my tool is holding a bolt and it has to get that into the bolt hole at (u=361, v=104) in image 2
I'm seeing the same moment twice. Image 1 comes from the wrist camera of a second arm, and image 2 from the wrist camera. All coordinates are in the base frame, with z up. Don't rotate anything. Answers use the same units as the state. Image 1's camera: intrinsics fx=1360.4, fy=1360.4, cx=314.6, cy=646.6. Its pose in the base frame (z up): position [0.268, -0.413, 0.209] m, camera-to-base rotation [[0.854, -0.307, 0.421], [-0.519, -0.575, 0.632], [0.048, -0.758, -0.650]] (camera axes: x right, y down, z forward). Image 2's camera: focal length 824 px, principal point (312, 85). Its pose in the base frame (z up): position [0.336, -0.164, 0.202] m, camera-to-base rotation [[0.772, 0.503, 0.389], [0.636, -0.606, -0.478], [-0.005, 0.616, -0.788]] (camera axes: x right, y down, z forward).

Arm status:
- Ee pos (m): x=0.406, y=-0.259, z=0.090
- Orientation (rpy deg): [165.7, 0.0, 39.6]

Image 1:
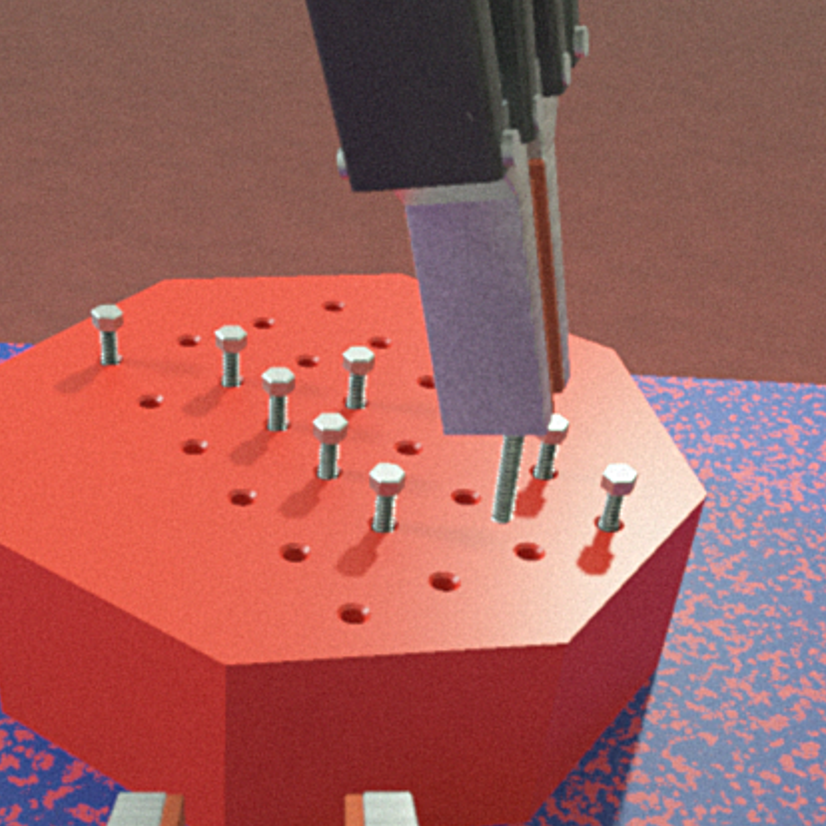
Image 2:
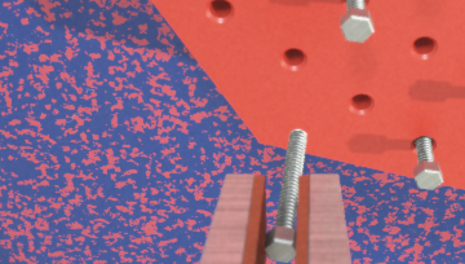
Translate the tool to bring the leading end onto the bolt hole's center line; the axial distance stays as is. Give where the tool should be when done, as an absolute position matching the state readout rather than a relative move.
x=0.420, y=-0.253, z=0.090
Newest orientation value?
[165.7, 0.0, 39.6]
